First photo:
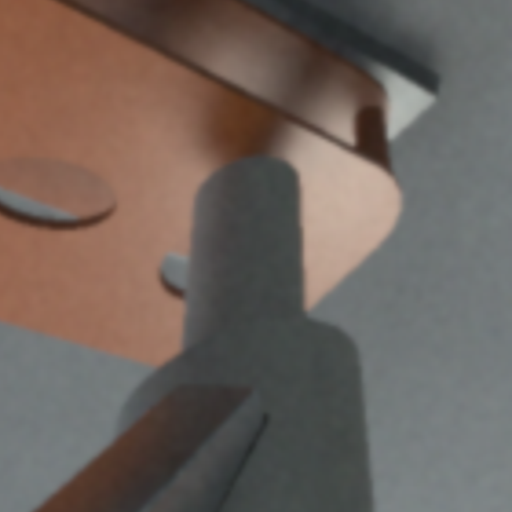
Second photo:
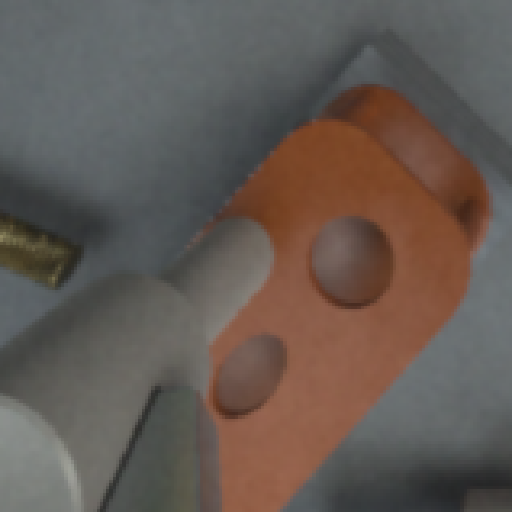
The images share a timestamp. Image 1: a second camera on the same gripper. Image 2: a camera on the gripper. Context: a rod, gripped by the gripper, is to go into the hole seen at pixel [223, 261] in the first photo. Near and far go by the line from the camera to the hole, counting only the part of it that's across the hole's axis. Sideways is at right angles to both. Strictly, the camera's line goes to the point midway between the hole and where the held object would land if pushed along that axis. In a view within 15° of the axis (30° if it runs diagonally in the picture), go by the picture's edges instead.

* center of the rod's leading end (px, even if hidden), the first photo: (248, 187)
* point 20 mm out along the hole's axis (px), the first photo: (210, 393)
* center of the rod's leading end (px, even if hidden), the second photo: (239, 253)
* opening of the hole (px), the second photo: (350, 262)
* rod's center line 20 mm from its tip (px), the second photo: (170, 321)
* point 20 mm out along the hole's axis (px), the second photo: (301, 335)
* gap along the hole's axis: 5 mm
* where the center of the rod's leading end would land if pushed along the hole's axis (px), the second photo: (253, 240)
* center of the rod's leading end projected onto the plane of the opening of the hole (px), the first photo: (250, 162)

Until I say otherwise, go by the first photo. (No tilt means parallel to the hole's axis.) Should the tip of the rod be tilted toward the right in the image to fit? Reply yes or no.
yes

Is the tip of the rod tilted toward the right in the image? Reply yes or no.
no

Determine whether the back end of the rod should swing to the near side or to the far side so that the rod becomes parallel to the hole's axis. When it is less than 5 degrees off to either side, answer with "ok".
ok

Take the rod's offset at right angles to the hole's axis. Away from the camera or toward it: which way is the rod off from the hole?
toward

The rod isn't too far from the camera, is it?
No, it isn't.

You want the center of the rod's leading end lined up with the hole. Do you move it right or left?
left

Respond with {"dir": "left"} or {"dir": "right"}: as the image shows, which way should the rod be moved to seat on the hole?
{"dir": "left"}
